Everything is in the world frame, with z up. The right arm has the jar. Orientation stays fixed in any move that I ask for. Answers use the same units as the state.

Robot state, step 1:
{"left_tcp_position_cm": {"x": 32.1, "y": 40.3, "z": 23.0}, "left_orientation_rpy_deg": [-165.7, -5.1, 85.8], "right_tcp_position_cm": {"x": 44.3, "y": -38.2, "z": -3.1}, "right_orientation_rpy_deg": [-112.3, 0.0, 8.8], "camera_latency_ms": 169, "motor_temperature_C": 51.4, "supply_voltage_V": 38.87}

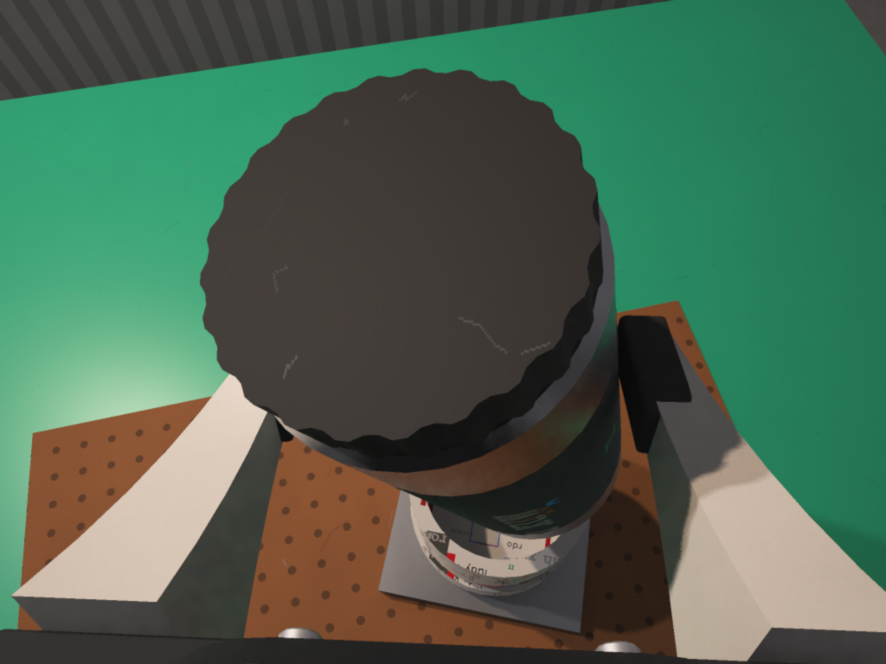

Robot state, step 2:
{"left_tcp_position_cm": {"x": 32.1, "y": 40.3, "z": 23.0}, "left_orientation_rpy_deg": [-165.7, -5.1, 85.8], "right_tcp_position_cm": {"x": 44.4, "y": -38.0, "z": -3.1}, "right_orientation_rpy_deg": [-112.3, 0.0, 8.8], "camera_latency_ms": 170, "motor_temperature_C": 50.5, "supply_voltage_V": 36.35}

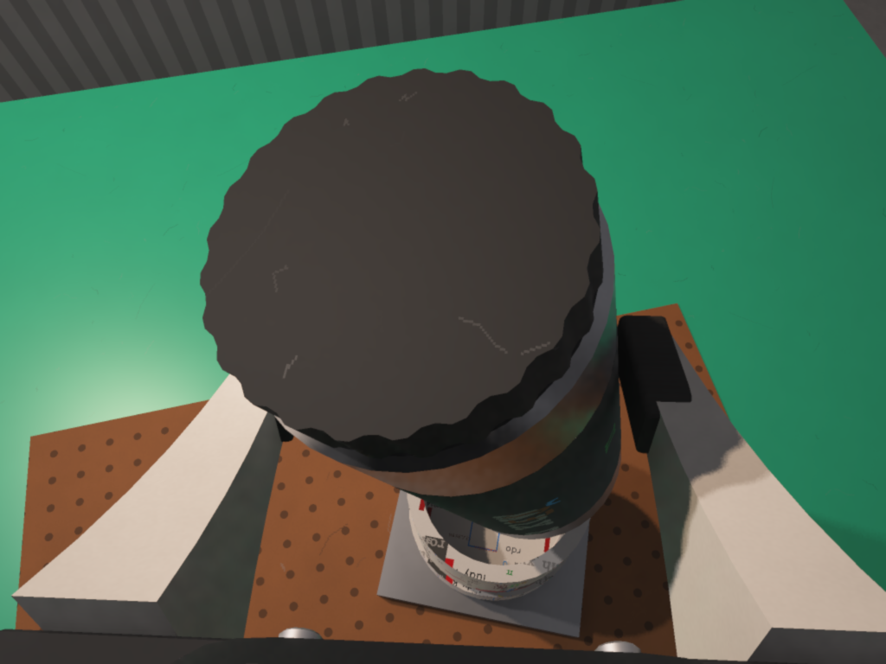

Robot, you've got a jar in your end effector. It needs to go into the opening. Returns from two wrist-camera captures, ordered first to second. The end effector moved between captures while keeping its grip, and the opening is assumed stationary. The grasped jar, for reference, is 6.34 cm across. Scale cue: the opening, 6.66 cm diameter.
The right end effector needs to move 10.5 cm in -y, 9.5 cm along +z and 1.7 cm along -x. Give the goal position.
{"x": 42.7, "y": -48.5, "z": 6.4}

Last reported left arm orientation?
[-165.7, -5.1, 85.8]

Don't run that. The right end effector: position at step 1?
{"x": 44.3, "y": -38.2, "z": -3.1}
